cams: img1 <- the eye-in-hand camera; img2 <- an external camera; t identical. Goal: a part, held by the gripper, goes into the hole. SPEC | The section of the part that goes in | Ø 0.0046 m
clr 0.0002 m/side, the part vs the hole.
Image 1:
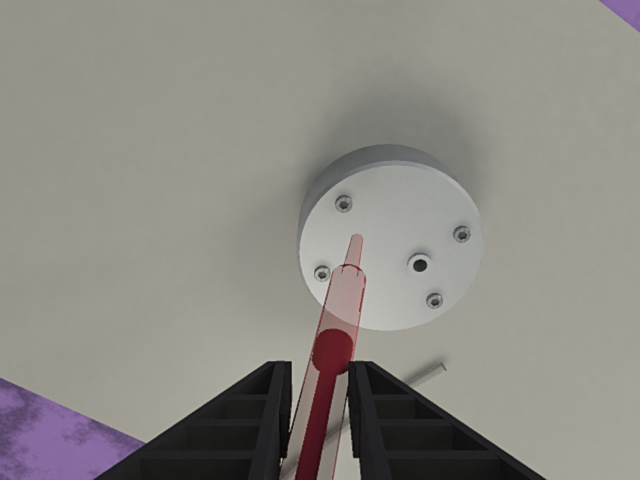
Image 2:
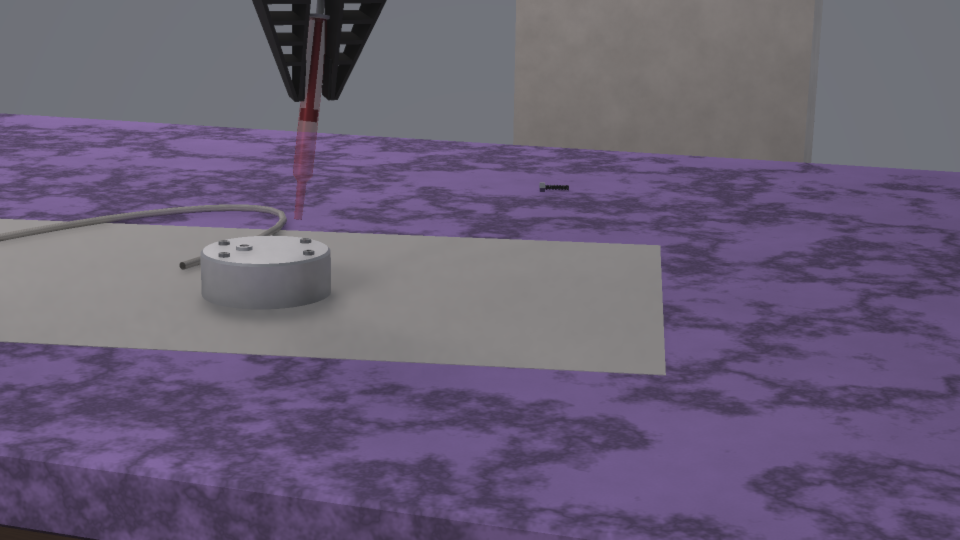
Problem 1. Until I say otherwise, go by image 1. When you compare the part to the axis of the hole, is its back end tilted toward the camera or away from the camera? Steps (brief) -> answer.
Tip at [357, 238]
50 mm back along its center line: [333, 350]
If it were straight, that would be at [371, 332]
The difference has a component of 11.5 px away from the camera
At about 3.86 px/mm, that's 11.5 / 3.86 = 3.0 mm
Its back end leans asin(3.0 / 50) = 3° that way, so its tip points toward the camera
Answer: Away
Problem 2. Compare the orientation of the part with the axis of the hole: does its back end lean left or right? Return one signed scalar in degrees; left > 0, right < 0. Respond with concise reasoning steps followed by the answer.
Tip at [357, 238]
50 mm back along its center line: [333, 350]
If it were straight, that would be at [371, 332]
The difference has a component of 42.4 px left
At about 4.53 px/mm, that's 42.4 / 4.53 = 9.4 mm
Its back end leans asin(9.4 / 50) = 11° that way, so its tip points right
Answer: 11
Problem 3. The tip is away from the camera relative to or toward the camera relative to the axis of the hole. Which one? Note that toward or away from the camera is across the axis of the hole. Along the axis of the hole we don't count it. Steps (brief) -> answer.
Image 1: tip at [357, 238], hole at [420, 265]
Image 2: tip at [297, 219], hole at [244, 245]
Let g be the gap along the axis, d the offset away from image 1's camera, and s the offset to the right in image 1
s ≈ -16.8 mm
In image 1 it looks -13.6 mm out along the axis: 0.47 g + 0.88 d + 0.08 s = -13.6
In image 2 it looks 12.1 mm out along the axis: 0.97 g + 0.19 d - 0.12 s = 12.1
Solving: g = 14.7 mm, d = -21.8 mm
Answer: Toward
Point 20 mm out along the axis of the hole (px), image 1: [430, 295]
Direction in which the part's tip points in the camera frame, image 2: [-0.11, 0.99, 0.07]
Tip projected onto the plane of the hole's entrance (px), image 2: [298, 248]
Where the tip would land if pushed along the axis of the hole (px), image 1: [354, 220]
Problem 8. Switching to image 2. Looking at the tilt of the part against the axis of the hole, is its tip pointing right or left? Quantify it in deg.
Left, 7 degrees
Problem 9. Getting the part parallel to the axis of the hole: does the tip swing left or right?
Right
